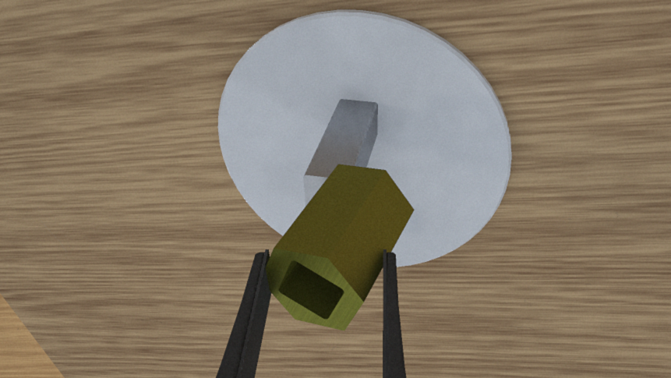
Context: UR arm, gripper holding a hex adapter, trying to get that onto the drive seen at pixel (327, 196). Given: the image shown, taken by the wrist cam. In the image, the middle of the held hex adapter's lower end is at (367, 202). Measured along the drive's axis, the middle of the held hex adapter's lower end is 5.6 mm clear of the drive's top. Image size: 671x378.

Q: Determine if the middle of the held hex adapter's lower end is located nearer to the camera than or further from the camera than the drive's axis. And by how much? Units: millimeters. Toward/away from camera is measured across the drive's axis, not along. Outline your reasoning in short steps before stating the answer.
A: Leading end at (367, 202), drive at (327, 196)
Gap along the axis ≈ 5.6 mm
Pushed straight on, it lands at (371, 189)
Its miss has a component of 21.4 px nearer to the camera
Scale that way ≈ 2.91 px/mm
Offset = 21.4 / 2.91 = 7.4 mm
Answer: 7.4 mm nearer
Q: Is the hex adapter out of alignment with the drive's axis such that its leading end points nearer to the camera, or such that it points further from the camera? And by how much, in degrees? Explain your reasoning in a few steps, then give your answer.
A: If it were straight, the hex adapter would be seen about 39° from end-on
It's seen about 44° from end-on
Its tail end leans 44 - 39 = 5° further from the camera, so its leading end points nearer to the camera
Answer: 5° nearer
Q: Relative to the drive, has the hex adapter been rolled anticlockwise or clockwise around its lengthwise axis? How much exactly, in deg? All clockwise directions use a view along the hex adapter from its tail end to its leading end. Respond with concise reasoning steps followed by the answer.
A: Across its leading end, its midline runs from (330, 180) to (404, 224)
Matched to the drive, that would run from (328, 192) to (408, 212)
So it's rolled about 23° clockwise
Answer: 23° clockwise
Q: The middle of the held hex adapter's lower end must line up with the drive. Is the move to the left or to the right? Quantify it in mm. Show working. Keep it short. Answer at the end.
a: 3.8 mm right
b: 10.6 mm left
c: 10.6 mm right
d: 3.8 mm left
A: Leading end at (367, 202), drive at (327, 196)
Gap along the axis ≈ 5.6 mm
Pushed straight on, it lands at (371, 189)
Its miss has a component of 39.6 px to the right
Scale that way ≈ 3.73 px/mm
Offset = 39.6 / 3.73 = 10.6 mm
Answer: b
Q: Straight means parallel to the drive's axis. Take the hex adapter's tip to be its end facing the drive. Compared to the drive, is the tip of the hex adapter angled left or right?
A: Right.
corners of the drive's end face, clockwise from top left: (303, 174), (349, 179), (350, 217), (306, 212)
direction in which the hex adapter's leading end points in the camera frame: [0.36, -0.61, 0.71]
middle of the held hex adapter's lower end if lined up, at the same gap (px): (322, 209)
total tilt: 12°
